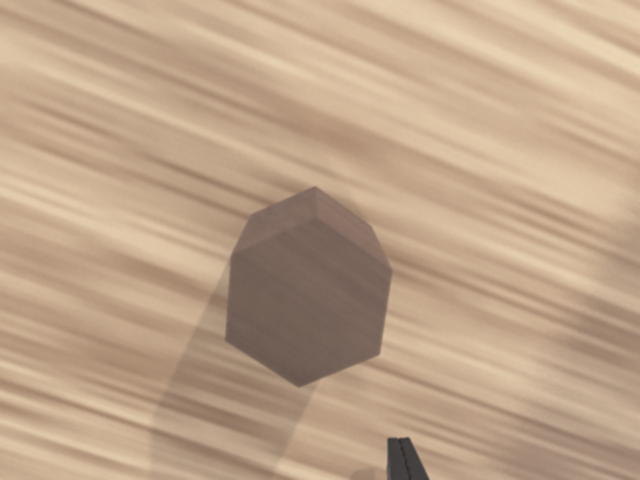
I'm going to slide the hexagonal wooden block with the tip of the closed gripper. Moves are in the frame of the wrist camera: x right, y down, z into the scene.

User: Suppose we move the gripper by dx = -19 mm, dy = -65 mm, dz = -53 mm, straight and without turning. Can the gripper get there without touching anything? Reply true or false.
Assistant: false
